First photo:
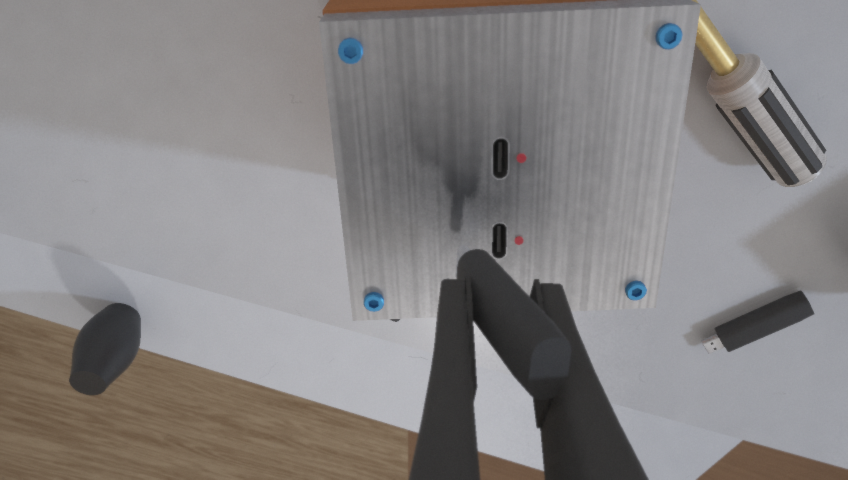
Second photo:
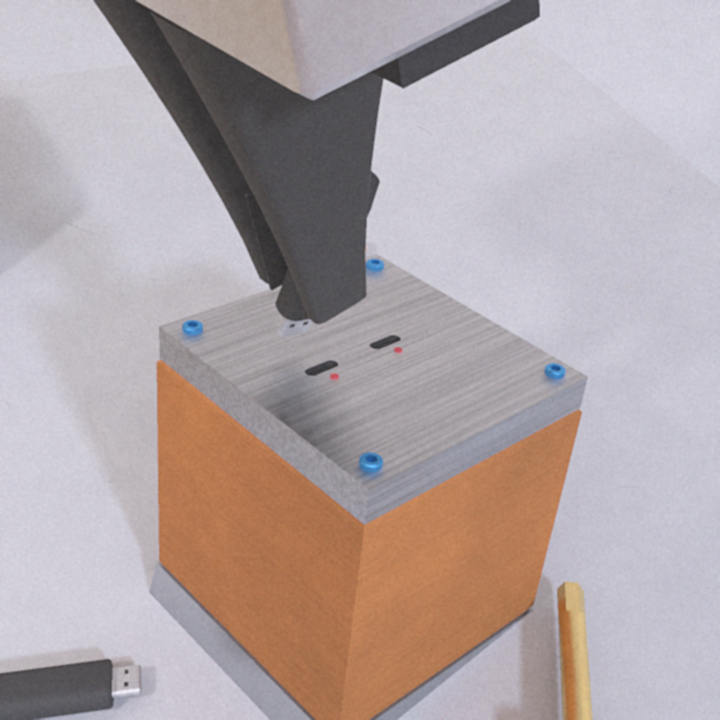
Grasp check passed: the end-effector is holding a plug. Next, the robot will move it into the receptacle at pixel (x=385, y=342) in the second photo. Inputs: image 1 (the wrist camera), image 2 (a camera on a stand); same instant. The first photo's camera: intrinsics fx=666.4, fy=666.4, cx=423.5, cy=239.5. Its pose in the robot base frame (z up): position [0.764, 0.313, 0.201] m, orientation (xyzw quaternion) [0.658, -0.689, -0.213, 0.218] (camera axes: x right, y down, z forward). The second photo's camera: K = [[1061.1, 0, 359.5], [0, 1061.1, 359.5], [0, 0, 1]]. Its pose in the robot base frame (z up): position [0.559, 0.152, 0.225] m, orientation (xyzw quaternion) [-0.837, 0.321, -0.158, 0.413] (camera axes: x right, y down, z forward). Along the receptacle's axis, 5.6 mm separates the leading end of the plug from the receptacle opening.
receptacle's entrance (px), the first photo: (500, 158)
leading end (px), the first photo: (461, 262)
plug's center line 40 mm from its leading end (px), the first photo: (542, 360)
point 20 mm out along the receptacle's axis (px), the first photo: (513, 198)
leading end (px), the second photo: (291, 331)
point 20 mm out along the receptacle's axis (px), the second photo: (394, 266)
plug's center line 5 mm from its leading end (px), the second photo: (298, 315)
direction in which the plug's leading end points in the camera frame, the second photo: [-0.33, 0.70, 0.63]
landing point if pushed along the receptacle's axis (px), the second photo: (290, 352)
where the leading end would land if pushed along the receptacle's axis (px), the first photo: (459, 249)

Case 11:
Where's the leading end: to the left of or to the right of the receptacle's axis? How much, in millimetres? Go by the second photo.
left, 21.5 mm

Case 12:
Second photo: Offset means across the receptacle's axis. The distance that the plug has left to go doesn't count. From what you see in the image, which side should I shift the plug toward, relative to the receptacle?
The right

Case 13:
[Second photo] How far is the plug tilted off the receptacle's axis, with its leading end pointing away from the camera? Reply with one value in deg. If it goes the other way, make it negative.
8

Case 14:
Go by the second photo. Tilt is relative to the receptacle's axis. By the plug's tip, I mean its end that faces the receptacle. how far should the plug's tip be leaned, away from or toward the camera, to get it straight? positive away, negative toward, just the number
-8°

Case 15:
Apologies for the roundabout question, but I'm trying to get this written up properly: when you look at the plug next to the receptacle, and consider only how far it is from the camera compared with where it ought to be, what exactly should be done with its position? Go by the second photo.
Move it farther from the camera

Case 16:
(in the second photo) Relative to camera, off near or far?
Near

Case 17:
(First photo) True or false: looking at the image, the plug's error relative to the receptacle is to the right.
False

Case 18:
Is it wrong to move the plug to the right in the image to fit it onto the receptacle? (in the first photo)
No
